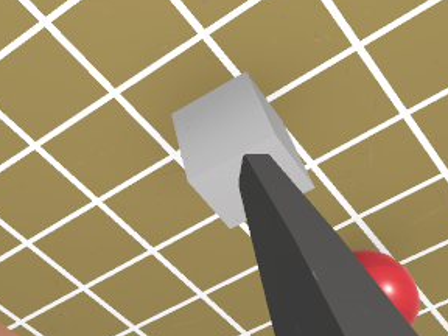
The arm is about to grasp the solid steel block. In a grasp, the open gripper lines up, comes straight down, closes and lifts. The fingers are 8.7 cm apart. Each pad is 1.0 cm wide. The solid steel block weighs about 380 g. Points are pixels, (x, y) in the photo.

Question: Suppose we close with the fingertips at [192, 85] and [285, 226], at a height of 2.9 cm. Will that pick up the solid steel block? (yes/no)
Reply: yes
